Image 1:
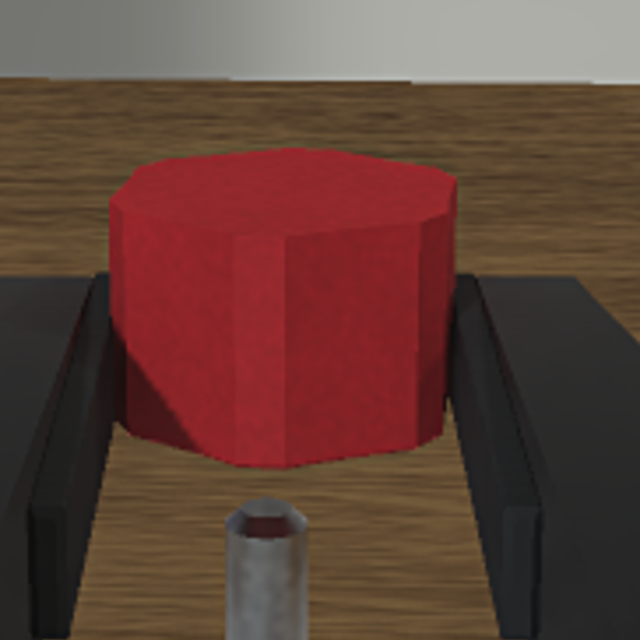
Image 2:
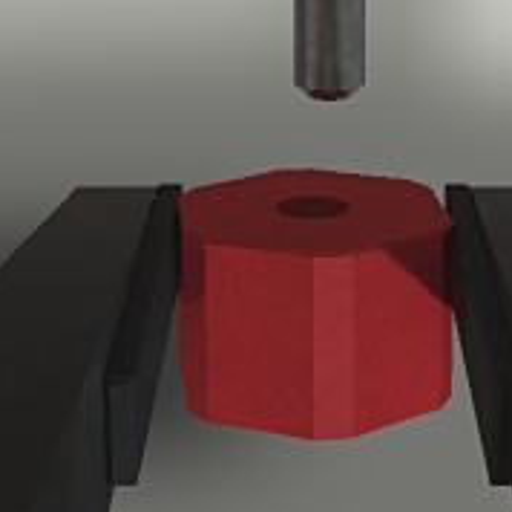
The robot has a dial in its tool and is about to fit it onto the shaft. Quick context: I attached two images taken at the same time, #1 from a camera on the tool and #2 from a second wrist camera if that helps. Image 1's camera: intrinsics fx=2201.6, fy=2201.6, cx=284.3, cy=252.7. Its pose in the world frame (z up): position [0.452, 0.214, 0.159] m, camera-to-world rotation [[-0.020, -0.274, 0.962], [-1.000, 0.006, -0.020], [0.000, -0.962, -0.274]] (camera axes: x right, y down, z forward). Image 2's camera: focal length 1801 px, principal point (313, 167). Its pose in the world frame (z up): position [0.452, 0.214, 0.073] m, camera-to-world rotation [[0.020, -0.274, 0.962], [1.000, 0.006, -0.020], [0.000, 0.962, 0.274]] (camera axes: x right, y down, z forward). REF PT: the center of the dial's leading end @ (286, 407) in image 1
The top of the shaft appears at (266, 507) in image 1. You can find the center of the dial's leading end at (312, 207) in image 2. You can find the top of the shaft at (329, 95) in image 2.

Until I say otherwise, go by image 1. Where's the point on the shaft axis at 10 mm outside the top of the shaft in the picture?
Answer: (266, 360)
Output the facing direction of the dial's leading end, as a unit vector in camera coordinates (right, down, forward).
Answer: [0.00, 0.96, 0.27]
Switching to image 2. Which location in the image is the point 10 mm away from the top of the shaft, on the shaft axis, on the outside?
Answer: (328, 223)
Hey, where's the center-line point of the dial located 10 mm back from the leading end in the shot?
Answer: (312, 333)
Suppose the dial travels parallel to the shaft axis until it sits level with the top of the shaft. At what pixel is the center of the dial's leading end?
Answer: (312, 104)
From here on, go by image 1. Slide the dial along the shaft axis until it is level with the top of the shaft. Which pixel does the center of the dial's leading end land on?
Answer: (286, 524)
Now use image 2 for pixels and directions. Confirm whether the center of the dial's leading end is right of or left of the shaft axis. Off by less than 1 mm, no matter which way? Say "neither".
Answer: Left
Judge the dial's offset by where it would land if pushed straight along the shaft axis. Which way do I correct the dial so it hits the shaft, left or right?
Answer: right
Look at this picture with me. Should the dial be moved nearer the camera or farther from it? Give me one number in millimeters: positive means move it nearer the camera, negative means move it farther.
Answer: -2.8 mm
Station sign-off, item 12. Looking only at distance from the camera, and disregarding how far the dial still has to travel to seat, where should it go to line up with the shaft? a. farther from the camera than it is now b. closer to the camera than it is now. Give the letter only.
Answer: a
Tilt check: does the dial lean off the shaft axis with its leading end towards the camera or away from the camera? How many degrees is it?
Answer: 0.0°
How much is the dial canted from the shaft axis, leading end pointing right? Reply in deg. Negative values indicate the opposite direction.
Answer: 0.0
